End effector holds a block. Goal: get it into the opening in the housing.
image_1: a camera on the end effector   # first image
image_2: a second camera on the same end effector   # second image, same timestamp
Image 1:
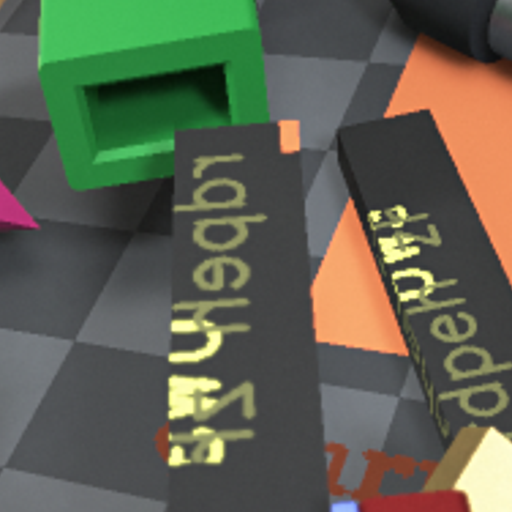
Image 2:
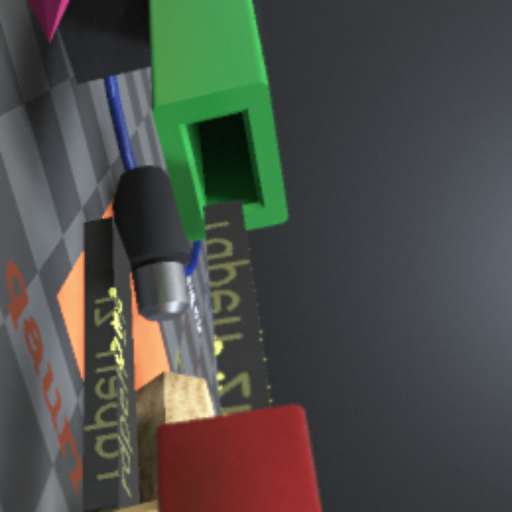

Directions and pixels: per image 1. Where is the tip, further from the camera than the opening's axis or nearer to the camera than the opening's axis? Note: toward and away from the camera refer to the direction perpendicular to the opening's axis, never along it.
further

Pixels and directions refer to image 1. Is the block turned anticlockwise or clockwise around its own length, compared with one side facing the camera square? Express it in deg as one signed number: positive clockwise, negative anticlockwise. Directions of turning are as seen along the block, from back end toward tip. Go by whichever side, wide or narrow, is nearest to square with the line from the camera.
-2

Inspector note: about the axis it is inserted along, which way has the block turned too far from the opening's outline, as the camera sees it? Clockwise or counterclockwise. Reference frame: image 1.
clockwise

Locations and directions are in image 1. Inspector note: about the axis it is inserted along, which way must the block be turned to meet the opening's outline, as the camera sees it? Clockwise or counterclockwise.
counterclockwise

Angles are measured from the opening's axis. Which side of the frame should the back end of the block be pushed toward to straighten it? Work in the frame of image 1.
Right

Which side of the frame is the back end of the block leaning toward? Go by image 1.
Left
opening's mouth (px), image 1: (159, 114)
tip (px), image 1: (237, 147)
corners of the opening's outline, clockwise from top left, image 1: (83, 92), (224, 69), (233, 134), (98, 156)
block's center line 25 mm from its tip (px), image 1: (242, 292)
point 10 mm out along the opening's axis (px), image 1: (163, 165)
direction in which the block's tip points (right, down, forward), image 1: [0.01, -0.80, 0.60]
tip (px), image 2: (228, 239)
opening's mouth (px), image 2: (224, 168)
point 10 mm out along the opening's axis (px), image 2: (228, 204)
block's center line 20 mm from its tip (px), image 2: (237, 314)
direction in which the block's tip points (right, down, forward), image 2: [-0.04, -0.76, 0.65]
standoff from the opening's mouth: 6.9 mm
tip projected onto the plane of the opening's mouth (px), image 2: (225, 213)
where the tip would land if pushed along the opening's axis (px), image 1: (233, 112)
